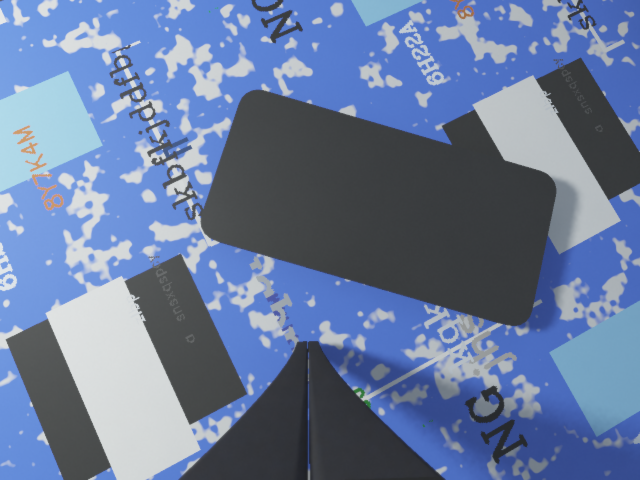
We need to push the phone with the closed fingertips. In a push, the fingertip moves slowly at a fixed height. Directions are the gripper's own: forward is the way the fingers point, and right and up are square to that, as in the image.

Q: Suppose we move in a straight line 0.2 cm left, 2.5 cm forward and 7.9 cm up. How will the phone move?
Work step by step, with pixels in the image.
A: The push goes from [307, 344] to [303, 159].
In the image, it goes mostly up.
The center of mass is at [380, 206].
The push's line passes left of the center of mass.
Pushing up, left of the center of mass, turns it clockwise.
Answer: It slides, and turns clockwise by about 30° (seen from above).
